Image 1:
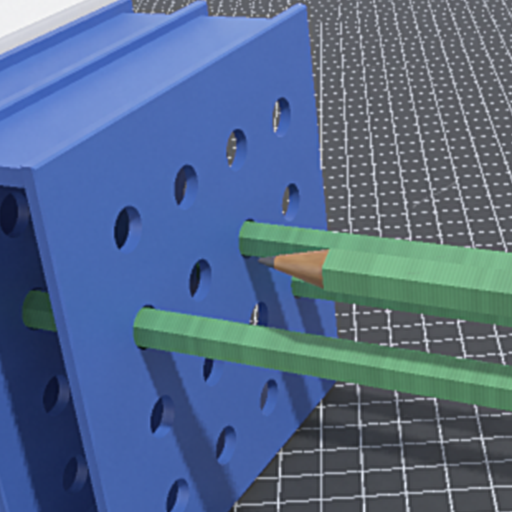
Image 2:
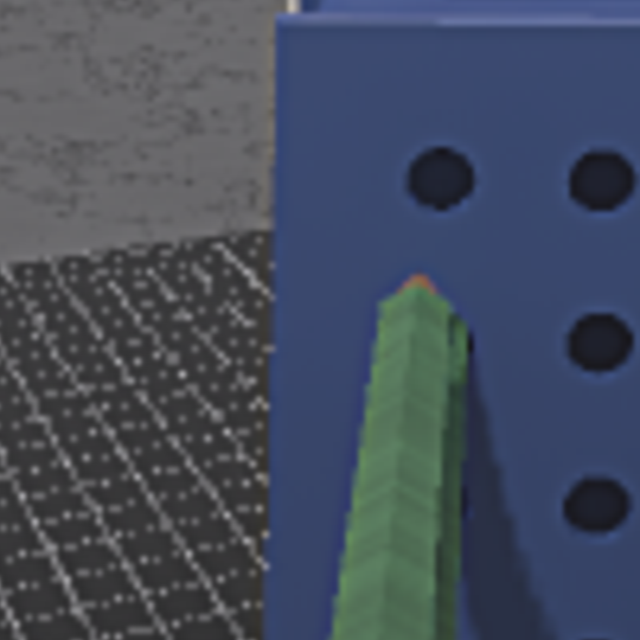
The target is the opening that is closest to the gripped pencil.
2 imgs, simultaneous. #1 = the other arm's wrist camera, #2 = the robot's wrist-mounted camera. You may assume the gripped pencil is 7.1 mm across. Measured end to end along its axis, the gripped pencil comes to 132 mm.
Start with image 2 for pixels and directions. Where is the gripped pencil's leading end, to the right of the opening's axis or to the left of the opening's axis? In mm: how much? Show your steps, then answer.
Leading end at (420, 275), opening at (440, 182)
Gap along the axis ≈ 23.9 mm
Pushed straight in, it lands at (428, 197)
Its miss has a component of 10.5 px left
Scale that way ≈ 9.23 px/mm
Offset = 10.5 / 9.23 = 1.1 mm
Answer: Left, 1.1 mm
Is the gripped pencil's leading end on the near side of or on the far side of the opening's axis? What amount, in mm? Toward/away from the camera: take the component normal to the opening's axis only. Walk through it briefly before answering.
Image 2: leading end at (420, 275), opening at (440, 182)
Image 1: leading end at (259, 260), opening at (128, 229)
Let g be the gap along the axis, d the offset away from image 2's camera, and s the offset to the right in image 2
s ≈ -1.1 mm
In image 2 it looks 8.7 mm out along the axis: 0.29 g + 0.96 d + 0.01 s = 8.7
In image 1 it looks 19.6 mm out along the axis: 0.83 g + 0.23 d + 0.52 s = 19.6
Solving: g = 23.8 mm, d = 1.9 mm
Answer: Far side, 1.9 mm
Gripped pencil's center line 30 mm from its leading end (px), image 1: (450, 285)
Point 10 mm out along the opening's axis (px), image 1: (182, 236)
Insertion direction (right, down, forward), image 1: [-0.90, -0.14, 0.40]
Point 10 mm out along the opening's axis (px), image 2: (438, 211)
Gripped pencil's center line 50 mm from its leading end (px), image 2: (395, 526)
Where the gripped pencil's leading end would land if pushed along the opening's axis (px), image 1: (125, 242)
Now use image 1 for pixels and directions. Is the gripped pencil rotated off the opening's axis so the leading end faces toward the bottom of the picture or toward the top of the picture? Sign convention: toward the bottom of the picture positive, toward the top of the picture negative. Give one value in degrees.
0
